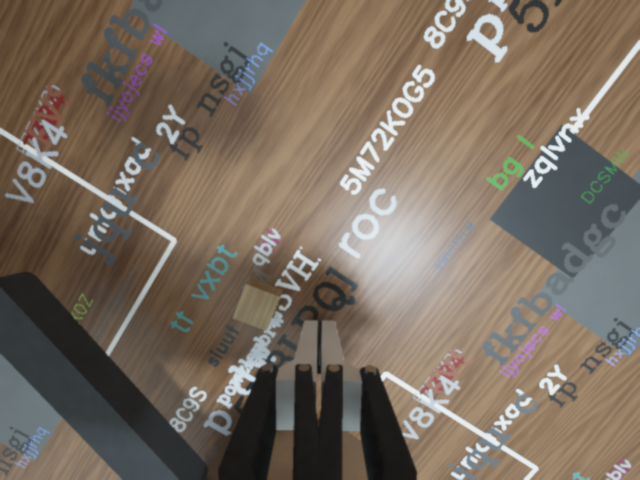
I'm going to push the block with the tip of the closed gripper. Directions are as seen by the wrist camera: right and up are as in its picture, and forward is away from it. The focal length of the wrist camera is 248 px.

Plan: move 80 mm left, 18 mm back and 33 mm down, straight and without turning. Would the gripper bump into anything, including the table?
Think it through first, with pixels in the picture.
Path of the gripper's tip: [319, 337] to [170, 411]
Height above the table: 4 mm to 26 mm
After 69 mm, a finger hits the pan at [155, 453].
Answer: Yes.
